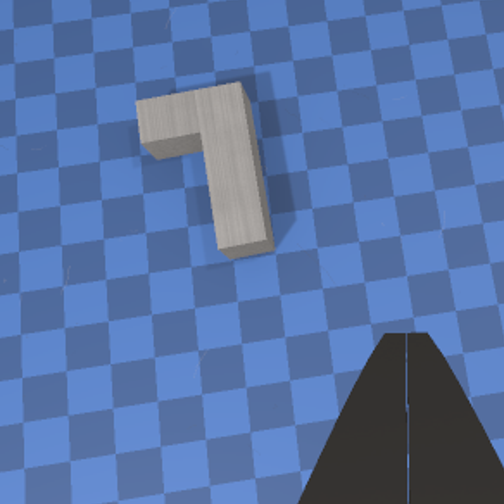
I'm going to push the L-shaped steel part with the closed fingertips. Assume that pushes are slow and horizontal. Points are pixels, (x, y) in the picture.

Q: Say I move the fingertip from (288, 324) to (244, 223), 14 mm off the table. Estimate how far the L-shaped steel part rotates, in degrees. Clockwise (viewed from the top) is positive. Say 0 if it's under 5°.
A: 0
